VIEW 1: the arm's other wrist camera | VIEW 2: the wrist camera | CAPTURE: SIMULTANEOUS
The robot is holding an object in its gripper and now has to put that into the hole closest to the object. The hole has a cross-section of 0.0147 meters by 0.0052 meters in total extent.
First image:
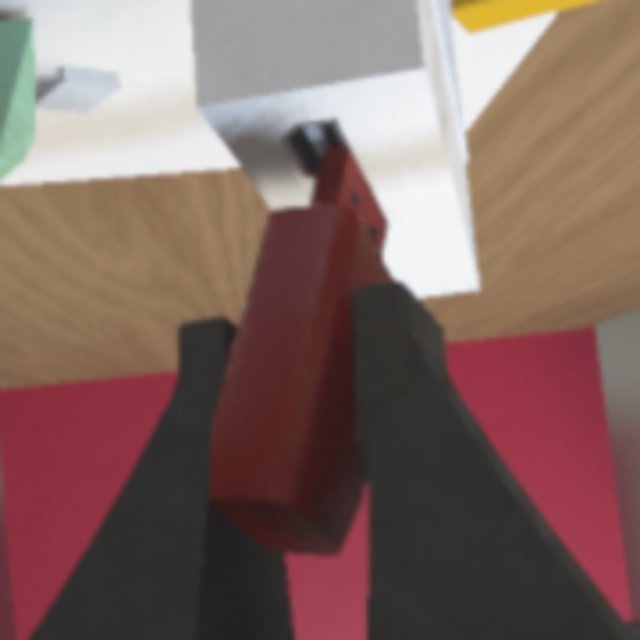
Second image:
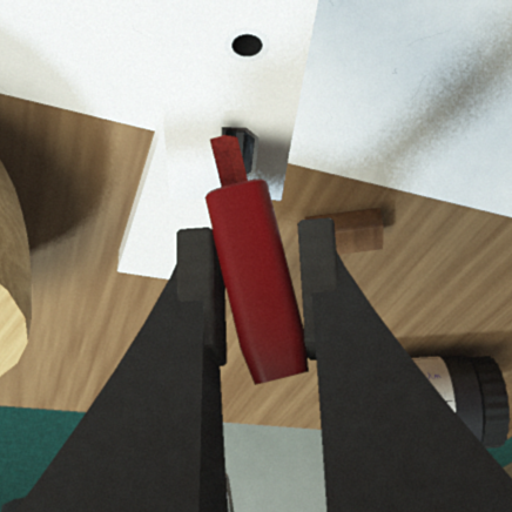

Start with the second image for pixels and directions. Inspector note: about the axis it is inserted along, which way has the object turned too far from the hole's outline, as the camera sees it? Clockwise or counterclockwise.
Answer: counterclockwise
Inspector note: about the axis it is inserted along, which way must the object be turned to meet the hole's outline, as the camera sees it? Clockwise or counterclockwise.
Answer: clockwise
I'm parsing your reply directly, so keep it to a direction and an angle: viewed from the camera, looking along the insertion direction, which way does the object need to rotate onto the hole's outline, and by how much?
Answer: clockwise 10°
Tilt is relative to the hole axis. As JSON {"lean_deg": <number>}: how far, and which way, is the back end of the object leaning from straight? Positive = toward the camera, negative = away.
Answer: {"lean_deg": -17}
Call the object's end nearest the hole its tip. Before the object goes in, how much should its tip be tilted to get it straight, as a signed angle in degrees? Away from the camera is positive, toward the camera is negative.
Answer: +17°
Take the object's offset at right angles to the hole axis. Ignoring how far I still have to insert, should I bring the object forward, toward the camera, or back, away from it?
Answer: I should bring it back.
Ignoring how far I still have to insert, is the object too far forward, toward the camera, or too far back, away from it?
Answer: It's too far forward.
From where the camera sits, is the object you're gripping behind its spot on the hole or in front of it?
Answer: In front
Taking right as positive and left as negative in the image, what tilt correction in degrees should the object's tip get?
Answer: 12°
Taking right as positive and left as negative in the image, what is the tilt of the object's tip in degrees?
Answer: -12°
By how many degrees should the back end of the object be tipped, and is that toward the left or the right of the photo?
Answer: 12°, toward the left.
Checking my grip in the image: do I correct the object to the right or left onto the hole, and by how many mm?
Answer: Right, 2.1 mm
